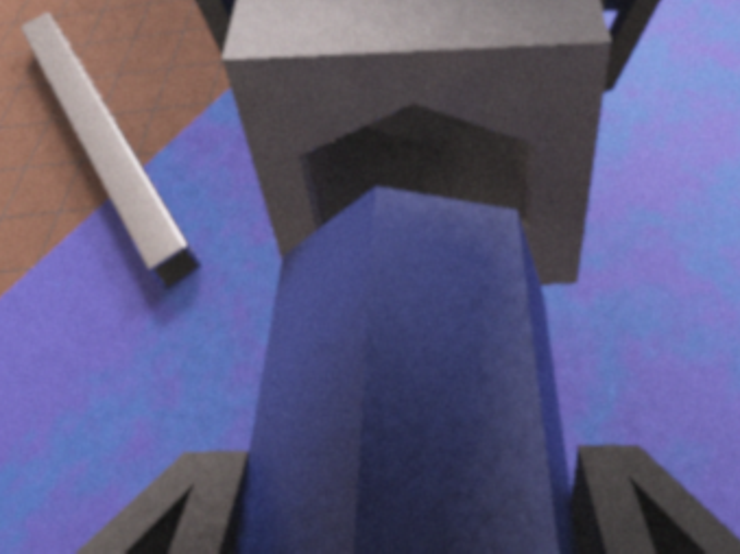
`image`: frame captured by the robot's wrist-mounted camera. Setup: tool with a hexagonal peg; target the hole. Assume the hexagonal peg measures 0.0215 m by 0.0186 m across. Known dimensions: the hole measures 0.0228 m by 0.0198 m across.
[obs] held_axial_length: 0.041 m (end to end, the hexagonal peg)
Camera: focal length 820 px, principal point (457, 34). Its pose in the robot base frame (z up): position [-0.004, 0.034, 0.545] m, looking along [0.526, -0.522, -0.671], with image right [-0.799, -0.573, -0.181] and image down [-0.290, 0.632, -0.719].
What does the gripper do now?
Tilt the hexagonal peg's back end 5° away from the camera, pivoting on its tip. Turn it 13° clockwise, as seen from its back end. Shift the hexagonal peg 3.7 mm away from the camera. Then guide it straight in.
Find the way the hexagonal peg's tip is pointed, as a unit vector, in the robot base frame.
[0.62, -0.78, -0.11]
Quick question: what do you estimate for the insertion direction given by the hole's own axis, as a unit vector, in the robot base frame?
[0.62, -0.78, -0.01]
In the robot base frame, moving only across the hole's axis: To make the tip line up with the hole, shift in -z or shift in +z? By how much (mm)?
-z, 3.7 mm
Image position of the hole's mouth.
(421, 192)
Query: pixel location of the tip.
(417, 276)
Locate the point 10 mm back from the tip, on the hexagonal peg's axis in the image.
(416, 394)
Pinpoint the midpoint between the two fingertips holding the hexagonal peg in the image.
(414, 488)
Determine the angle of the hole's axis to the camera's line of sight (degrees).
53°
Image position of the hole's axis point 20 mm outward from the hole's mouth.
(423, 408)
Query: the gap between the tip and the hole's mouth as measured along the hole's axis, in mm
11.1 mm
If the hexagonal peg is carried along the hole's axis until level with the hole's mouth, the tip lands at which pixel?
(416, 166)
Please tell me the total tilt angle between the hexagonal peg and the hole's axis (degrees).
5°
